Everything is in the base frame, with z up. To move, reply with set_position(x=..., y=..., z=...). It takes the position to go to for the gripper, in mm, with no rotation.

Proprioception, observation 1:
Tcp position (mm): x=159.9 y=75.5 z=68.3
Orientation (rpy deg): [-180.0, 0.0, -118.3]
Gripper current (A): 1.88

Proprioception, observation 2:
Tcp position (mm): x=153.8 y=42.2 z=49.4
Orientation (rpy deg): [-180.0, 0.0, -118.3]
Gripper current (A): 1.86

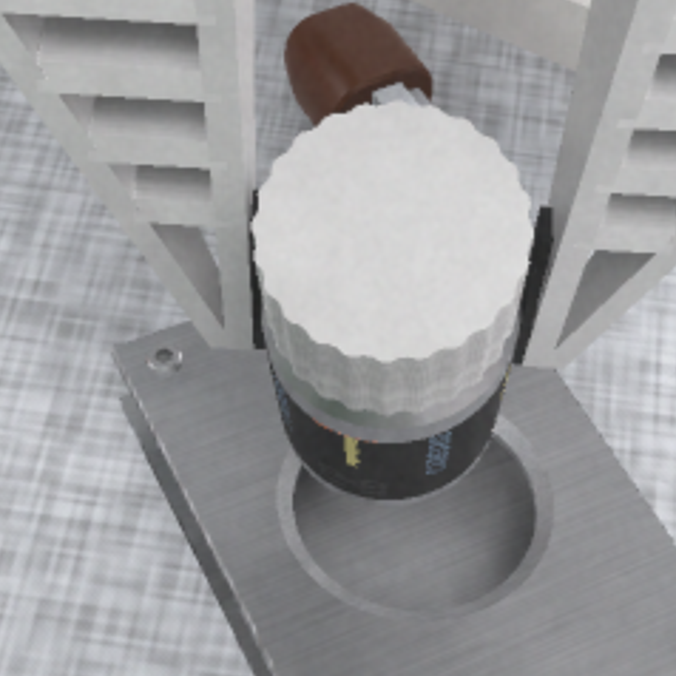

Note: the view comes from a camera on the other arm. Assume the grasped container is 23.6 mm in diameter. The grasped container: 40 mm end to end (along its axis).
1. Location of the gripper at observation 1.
x=159.9 y=75.5 z=68.3
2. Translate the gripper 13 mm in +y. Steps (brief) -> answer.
Now at x=153.8 y=42.2 z=49.4
Move by x=0.0 y=13.0 z=0.0
x: 153.8 + 0.0 = 153.8
y: 42.2 + 13.0 = 55.2
z: 49.4 + 0.0 = 49.4
=> set_position(x=153.8, y=55.2, z=49.4)
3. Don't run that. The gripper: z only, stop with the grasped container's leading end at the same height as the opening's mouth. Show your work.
Now at x=153.8 y=42.2 z=49.4
Move by x=0.0 y=0.0 z=-19.6
x: 153.8 + 0.0 = 153.8
y: 42.2 + 0.0 = 42.2
z: 49.4 - 19.6 = 29.8
=> set_position(x=153.8, y=42.2, z=29.8)
